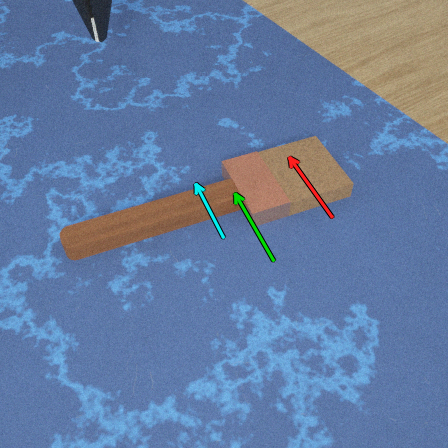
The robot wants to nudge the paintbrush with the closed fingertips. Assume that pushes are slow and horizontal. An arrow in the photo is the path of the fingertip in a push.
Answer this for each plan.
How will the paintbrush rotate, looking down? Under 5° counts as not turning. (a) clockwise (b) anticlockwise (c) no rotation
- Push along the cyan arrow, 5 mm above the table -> a
